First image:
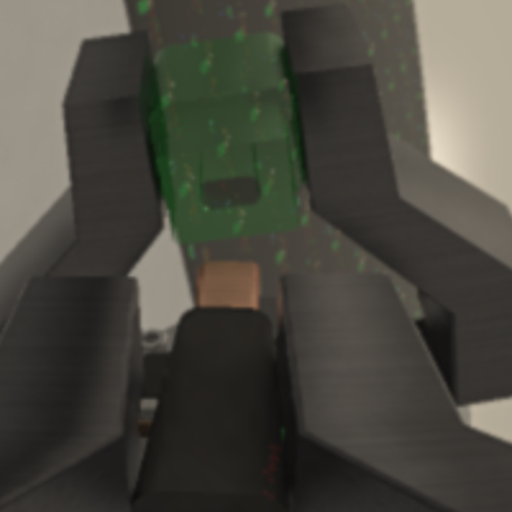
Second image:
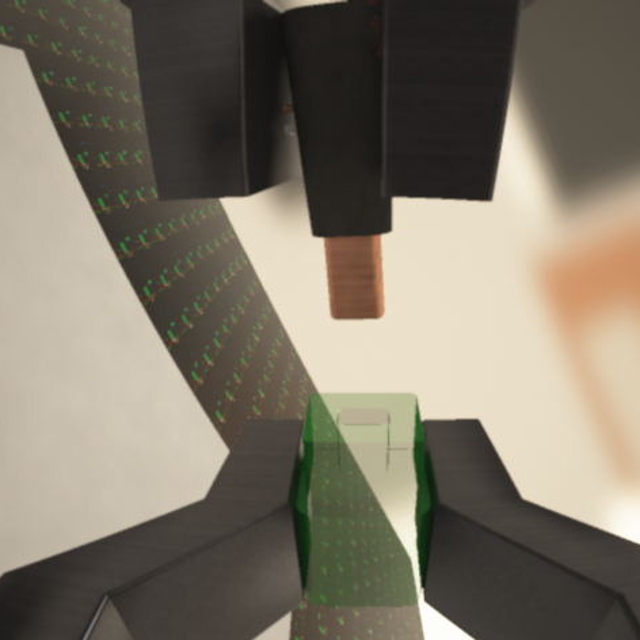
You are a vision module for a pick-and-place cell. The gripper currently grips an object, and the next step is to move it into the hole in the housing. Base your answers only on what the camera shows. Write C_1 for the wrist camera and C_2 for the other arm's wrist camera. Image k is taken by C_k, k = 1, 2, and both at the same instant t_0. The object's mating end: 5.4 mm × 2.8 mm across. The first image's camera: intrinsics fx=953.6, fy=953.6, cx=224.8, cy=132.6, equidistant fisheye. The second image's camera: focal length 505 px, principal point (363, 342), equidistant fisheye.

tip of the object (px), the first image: (229, 274)
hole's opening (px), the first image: (230, 193)
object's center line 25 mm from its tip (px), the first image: (213, 470)
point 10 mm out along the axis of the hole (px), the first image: (232, 246)
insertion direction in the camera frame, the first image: [-0.02, -0.43, 0.90]
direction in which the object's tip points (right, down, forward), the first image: [0.05, -0.41, 0.91]
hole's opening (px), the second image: (363, 415)
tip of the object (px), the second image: (357, 315)
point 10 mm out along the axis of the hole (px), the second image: (363, 335)
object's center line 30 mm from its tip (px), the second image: (336, 12)
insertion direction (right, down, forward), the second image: [0.00, 0.91, 0.41]
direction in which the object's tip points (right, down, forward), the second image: [0.06, 0.92, 0.38]
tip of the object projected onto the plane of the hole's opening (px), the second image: (358, 421)
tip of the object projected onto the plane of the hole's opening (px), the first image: (226, 204)
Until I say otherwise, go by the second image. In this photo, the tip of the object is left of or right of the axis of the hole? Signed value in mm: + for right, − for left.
-0.6
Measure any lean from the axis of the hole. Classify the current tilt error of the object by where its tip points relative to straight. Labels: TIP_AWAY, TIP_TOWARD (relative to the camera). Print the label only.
TIP_TOWARD
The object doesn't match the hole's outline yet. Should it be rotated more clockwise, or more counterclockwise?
It should be rotated more counterclockwise.
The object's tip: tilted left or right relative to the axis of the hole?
right
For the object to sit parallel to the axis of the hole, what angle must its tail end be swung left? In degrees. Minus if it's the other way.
-4
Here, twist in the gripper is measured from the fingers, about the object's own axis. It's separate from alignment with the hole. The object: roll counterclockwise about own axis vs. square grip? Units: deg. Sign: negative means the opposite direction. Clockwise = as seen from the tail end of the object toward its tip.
0
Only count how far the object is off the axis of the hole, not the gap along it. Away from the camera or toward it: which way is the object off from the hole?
toward
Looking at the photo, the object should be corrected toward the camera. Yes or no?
No
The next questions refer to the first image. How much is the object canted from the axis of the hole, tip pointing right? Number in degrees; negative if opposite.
4
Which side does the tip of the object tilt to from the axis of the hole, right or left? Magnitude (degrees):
right, 4°
